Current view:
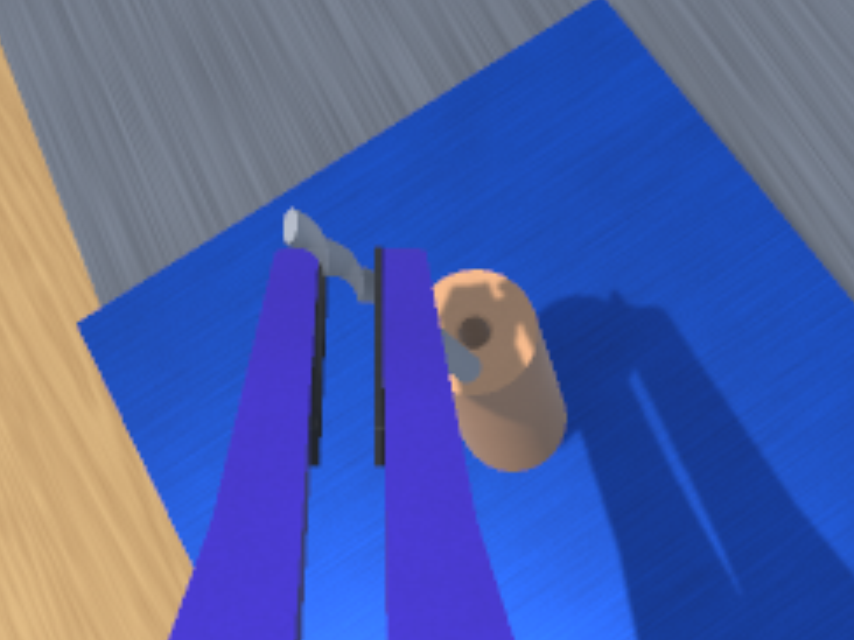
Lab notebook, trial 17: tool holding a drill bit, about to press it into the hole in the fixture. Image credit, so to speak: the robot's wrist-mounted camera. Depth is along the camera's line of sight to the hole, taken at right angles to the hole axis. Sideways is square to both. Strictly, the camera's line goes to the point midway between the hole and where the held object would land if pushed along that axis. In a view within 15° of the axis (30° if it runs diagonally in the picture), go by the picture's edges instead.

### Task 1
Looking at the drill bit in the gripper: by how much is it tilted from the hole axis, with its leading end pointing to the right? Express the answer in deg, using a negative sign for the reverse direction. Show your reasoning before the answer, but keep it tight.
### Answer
Leading end at [468, 369]
50 mm back along its center line: [312, 243]
If it were straight, that would be at [403, 237]
The difference has a component of 85.4 px to the left
At about 9.43 px/mm, that's 85.4 / 9.43 = 9.1 mm
Its tail end leans asin(9.1 / 50) = 10° that way, so its leading end points to the right
Answer: 10
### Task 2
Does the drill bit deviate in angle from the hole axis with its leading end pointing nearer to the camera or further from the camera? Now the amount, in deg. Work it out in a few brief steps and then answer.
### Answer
Leading end at [468, 369]
50 mm back along its center line: [312, 243]
If it were straight, that would be at [403, 237]
The difference has a component of 37.9 px further from the camera
At about 8.73 px/mm, that's 37.9 / 8.73 = 4.3 mm
Its tail end leans asin(4.3 / 50) = 5° that way, so its leading end points nearer to the camera
Answer: 5 deg nearer
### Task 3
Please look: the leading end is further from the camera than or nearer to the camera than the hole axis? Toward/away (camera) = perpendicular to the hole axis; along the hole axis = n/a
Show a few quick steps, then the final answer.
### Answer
Leading end at [468, 369], hole at [473, 331]
Gap along the axis ≈ 10.1 mm
Pushed straight in, it lands at [478, 389]
Its miss has a component of 54.3 px nearer to the camera
Scale that way ≈ 6.99 px/mm
Offset = 54.3 / 6.99 = 7.8 mm
Answer: nearer
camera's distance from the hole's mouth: 22.0 cm
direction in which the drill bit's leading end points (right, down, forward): [0.39, 0.47, 0.79]
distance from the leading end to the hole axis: 8.3 mm
